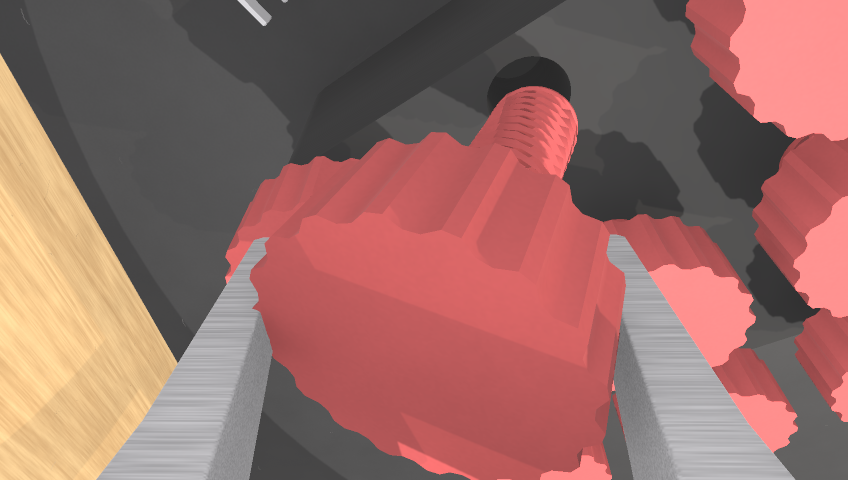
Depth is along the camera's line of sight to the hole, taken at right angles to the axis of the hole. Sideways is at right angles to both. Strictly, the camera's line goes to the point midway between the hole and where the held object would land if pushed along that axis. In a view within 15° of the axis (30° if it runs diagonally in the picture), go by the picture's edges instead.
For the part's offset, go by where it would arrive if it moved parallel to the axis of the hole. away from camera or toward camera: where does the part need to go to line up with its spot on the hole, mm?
toward camera, 1 mm
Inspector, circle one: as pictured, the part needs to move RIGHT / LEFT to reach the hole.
Right
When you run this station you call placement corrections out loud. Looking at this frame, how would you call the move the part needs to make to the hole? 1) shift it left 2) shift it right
2
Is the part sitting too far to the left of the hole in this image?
Yes
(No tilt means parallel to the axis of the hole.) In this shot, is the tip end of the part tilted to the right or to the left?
It's tilted to the right.
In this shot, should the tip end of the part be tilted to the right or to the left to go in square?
It should be tilted to the left.
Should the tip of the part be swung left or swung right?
It should be swung left.
